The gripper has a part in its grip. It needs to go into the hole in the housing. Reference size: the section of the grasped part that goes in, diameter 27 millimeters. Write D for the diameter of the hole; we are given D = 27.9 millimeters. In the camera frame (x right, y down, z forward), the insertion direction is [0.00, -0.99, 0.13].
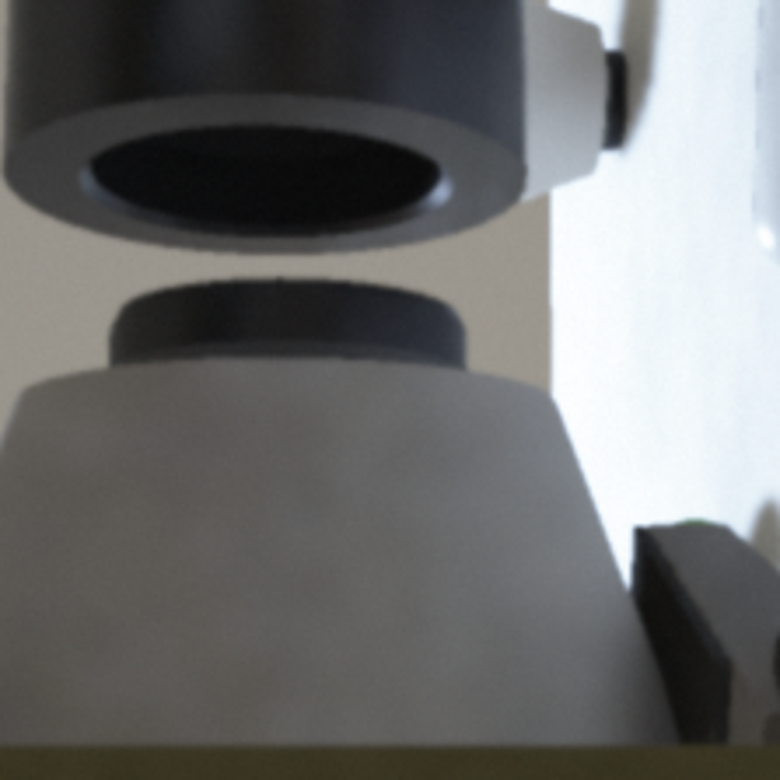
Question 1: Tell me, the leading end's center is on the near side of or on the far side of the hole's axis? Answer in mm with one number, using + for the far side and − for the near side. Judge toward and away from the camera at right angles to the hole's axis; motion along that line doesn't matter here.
-4
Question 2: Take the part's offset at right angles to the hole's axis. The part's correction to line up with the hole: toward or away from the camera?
Away
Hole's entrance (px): (267, 188)
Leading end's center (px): (289, 318)
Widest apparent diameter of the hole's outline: 351 px
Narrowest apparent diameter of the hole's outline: 107 px
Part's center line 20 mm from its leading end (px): (288, 581)
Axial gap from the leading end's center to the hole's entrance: 11 mm
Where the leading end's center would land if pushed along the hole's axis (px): (290, 172)
